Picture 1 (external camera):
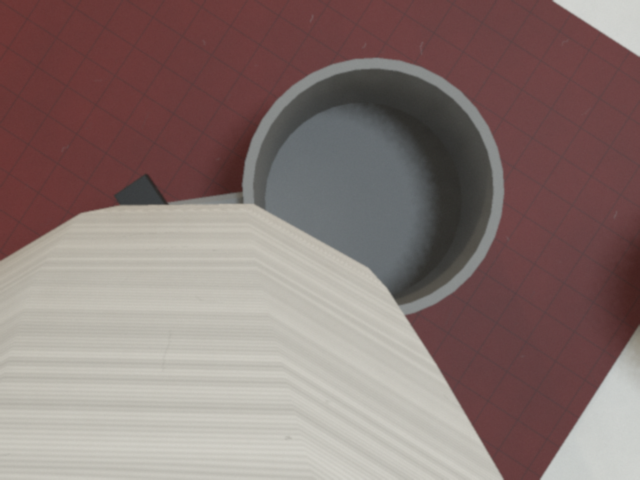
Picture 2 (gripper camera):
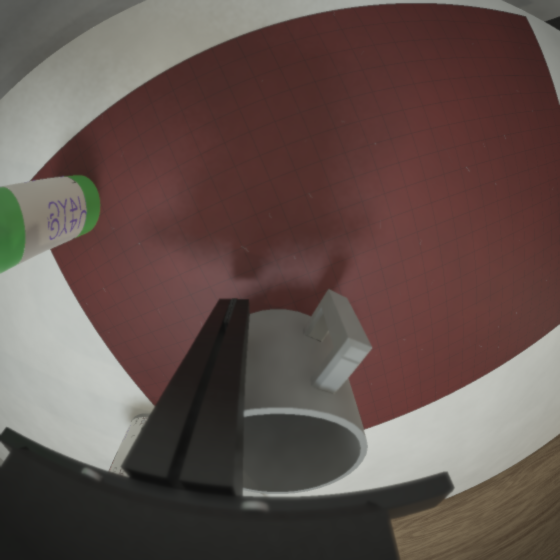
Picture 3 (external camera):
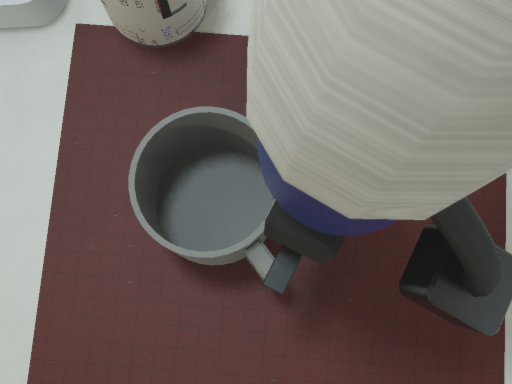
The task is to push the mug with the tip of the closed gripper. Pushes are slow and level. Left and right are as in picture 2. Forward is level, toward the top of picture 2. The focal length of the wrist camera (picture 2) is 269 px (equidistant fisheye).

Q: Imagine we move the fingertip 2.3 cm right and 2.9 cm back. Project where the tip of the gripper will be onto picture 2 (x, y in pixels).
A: [280, 351]

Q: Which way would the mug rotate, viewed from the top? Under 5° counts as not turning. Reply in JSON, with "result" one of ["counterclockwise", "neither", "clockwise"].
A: {"result": "clockwise"}

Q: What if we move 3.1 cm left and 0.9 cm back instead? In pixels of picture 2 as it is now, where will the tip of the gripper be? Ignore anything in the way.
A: [180, 318]

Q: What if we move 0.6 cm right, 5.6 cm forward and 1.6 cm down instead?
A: [245, 189]

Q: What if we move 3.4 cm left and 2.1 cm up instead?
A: [158, 325]

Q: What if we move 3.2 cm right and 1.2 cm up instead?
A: [299, 316]

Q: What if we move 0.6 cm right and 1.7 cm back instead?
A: [249, 332]
